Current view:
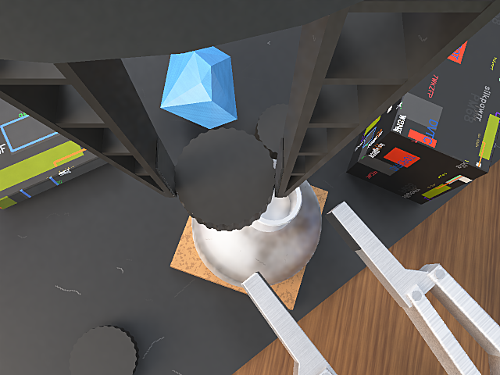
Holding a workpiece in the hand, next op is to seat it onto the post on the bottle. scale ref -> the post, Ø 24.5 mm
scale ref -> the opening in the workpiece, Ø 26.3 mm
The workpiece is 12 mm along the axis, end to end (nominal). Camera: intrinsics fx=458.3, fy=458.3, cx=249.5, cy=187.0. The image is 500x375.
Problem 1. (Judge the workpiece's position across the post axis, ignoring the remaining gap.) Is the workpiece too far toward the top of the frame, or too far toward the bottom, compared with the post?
Too far toward the bottom

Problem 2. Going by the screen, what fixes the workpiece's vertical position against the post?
Bring it higher

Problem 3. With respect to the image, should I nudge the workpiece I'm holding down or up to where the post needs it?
up

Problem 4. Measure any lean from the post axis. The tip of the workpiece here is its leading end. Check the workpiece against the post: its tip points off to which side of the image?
Right

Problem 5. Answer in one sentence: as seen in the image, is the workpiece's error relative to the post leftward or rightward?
Its error is leftward.
